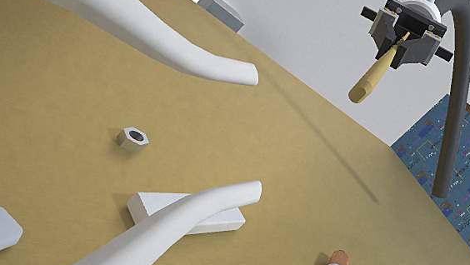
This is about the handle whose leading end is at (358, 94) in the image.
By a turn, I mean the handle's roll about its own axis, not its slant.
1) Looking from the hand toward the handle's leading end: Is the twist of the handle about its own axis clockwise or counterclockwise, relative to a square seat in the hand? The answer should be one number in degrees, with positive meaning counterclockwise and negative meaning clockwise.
+19
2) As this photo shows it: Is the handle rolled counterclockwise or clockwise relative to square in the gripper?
Clockwise
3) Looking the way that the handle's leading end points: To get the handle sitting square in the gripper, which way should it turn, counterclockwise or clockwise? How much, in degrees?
Clockwise, 19 degrees
